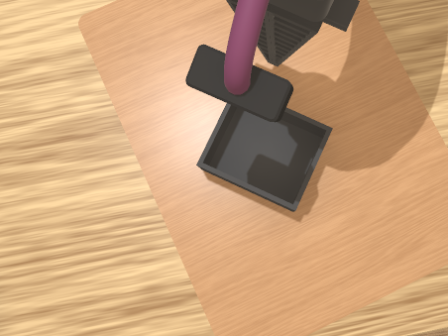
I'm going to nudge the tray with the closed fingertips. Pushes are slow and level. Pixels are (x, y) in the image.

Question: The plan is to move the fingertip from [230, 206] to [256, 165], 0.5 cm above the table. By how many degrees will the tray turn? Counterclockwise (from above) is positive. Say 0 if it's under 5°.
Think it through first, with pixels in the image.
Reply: In the image, it goes mostly up.
The center of mass is at [265, 150].
The push's line passes through the center of mass.
Pushing up, through the center of mass, slides it with almost no turn.
Answer: 0
